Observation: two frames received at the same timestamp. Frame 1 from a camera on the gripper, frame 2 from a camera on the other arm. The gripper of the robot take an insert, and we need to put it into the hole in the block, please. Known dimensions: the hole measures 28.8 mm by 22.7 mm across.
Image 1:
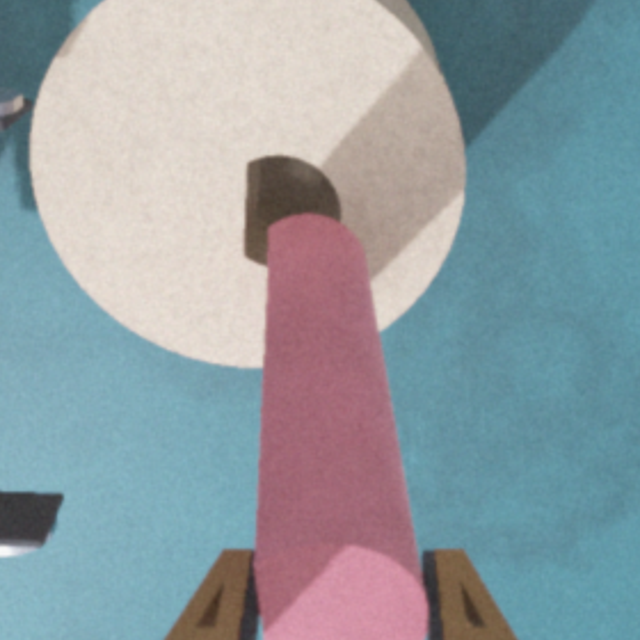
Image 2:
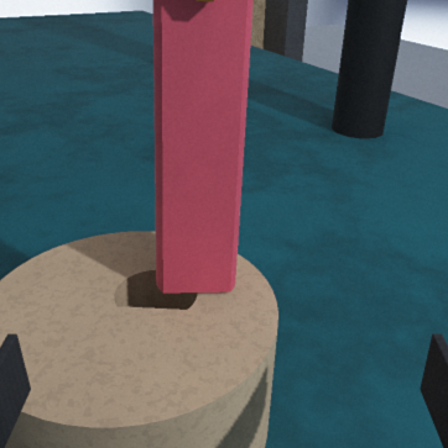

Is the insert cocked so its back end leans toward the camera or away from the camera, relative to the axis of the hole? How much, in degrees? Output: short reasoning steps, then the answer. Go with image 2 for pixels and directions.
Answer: Tip at (196, 280)
50 mm back along its center line: (199, 147)
If it were straight, that would be at (196, 150)
The difference has a component of 3.8 px away from the camera
At about 1.17 px/mm, that's 3.8 / 1.17 = 3.2 mm
Its back end leans asin(3.2 / 50) = 4° that way, so its tip points toward the camera
So: 4 degrees away
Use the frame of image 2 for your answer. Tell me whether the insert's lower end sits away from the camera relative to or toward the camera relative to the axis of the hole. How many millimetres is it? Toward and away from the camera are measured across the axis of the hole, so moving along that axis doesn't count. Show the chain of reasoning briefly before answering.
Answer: Image 2: tip at (196, 280), hole at (156, 293)
Image 1: tip at (307, 268), hole at (280, 213)
Let g be the gap along the axis, d the offset away from image 2's camera, and s the offset to the right in image 2
s ≈ 14.2 mm
In image 2 it looks 3.8 mm out along the axis: 0.8 g + 0.6 d - 0.03 s = 3.8
In image 1 it looks 9.1 mm across the axis (right is positive): 0.96 d + 0.27 s = 9.1
Solving: g = 1.2 mm, d = 5.5 mm
So: 5.5 mm away
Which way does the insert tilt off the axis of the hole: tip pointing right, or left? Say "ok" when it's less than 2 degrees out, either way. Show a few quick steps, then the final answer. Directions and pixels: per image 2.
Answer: Tip at (196, 280)
50 mm back along its center line: (199, 147)
If it were straight, that would be at (196, 150)
The difference has a component of 3.8 px right
At about 3.15 px/mm, that's 3.8 / 3.15 = 1.2 mm
Its back end leans asin(1.2 / 50) = 1° that way, so its tip points left
So: ok
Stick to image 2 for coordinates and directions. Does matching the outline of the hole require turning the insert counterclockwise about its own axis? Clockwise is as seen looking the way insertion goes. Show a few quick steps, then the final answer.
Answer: Across its tip, its midline runs from (156, 280) to (235, 279)
Matched to the hole, that would run from (156, 277) to (235, 282)
So it's rolled about 8° counterclockwise
So: no
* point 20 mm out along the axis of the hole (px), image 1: (273, 248)
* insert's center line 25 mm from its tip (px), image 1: (310, 320)
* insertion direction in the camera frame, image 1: [0.00, -0.42, 0.91]
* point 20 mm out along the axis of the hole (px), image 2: (154, 244)
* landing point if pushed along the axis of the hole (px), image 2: (196, 282)
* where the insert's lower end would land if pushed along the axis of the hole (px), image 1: (307, 266)
